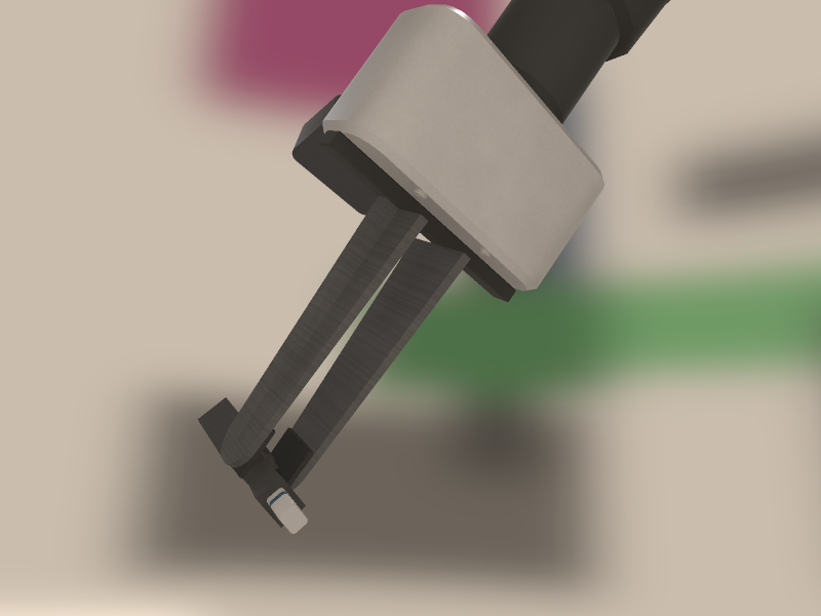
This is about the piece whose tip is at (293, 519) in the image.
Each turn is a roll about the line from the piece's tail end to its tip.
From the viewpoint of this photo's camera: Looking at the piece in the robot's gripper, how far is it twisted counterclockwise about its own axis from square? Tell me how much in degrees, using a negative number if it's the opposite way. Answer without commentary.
-19
